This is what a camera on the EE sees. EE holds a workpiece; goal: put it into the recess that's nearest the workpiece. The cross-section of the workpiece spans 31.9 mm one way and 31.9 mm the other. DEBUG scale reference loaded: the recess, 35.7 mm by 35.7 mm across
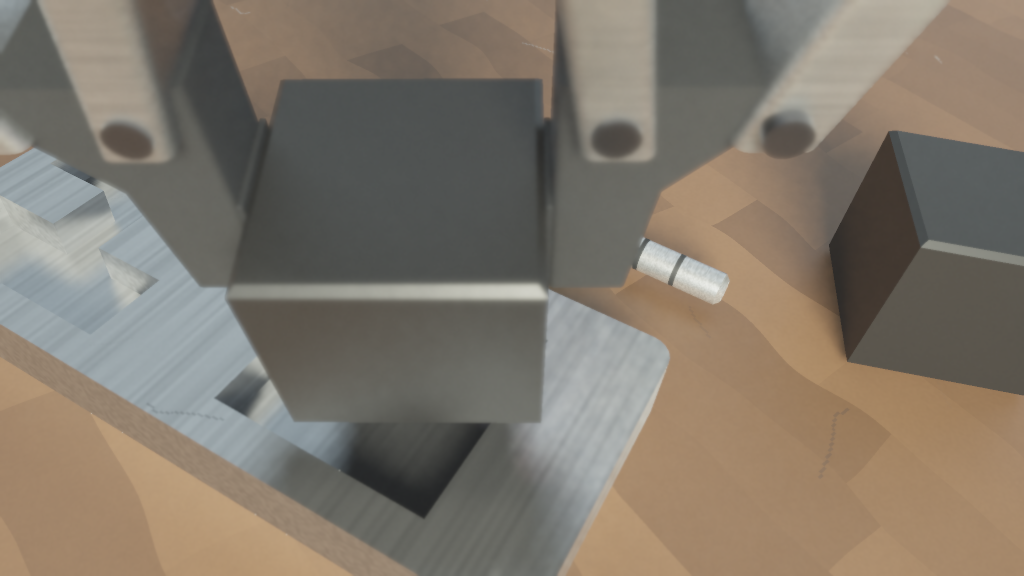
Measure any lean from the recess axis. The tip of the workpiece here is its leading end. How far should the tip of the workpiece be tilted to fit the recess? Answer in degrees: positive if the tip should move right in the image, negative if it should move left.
-6.2°
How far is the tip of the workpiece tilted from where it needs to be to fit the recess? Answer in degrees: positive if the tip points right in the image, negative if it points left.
+6.2°
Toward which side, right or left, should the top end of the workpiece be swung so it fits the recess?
right
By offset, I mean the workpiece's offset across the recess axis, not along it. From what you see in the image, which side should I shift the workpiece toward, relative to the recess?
The left
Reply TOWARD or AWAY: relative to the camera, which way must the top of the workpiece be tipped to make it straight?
AWAY
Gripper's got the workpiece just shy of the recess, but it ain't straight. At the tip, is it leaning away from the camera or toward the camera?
Away
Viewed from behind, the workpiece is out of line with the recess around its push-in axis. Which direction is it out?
Counterclockwise
